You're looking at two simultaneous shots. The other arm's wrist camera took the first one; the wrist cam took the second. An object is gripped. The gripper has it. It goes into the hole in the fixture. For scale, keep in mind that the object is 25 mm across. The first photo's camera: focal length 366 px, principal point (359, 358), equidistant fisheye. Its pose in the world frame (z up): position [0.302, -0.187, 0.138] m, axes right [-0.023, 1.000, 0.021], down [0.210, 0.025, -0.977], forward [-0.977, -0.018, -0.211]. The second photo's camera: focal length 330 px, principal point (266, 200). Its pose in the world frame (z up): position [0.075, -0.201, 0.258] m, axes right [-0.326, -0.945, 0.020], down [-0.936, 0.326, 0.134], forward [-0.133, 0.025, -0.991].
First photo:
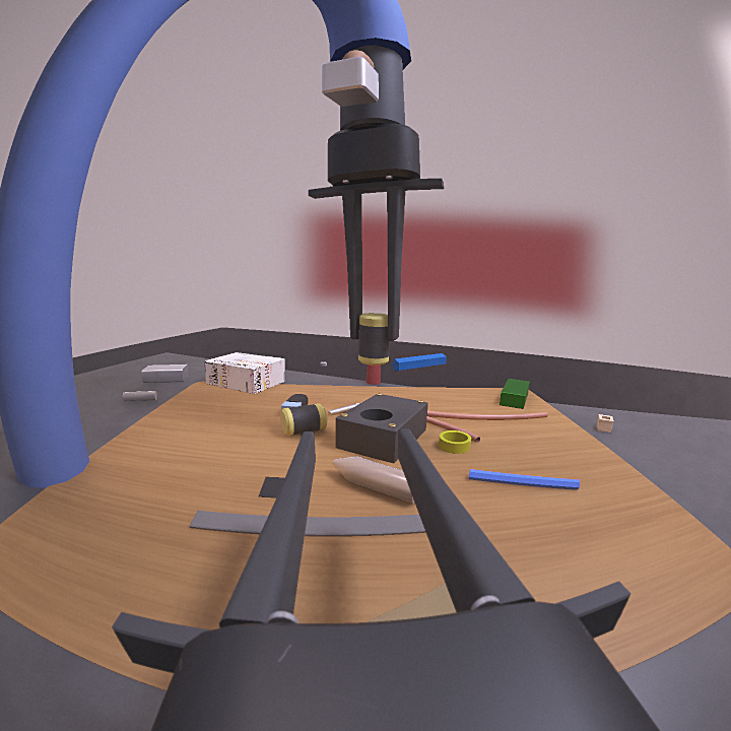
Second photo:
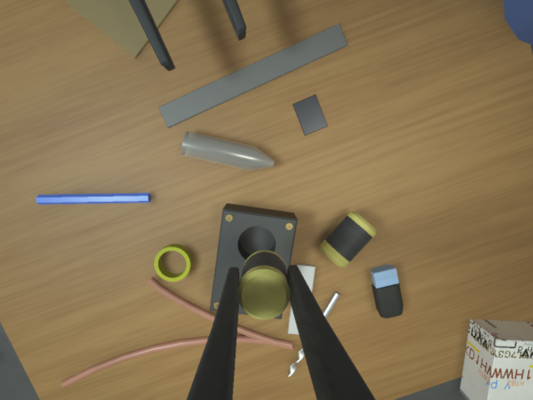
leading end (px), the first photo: (373, 361)
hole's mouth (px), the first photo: (376, 414)
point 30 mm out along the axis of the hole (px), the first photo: (377, 380)
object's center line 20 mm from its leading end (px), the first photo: (374, 337)
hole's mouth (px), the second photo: (256, 244)
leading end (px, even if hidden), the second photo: (264, 270)
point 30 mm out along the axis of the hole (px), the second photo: (256, 257)
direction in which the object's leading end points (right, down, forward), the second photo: [0.01, -0.11, 0.99]
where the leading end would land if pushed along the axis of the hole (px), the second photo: (263, 248)
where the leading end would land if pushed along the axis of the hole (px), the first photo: (371, 412)
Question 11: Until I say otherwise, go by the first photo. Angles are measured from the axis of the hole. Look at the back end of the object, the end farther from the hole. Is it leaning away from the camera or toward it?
Toward it
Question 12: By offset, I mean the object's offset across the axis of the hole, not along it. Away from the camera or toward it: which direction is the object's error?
Away from the camera.
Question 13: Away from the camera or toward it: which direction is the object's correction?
Toward the camera.
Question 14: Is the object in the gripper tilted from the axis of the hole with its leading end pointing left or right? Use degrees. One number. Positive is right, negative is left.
-1.0
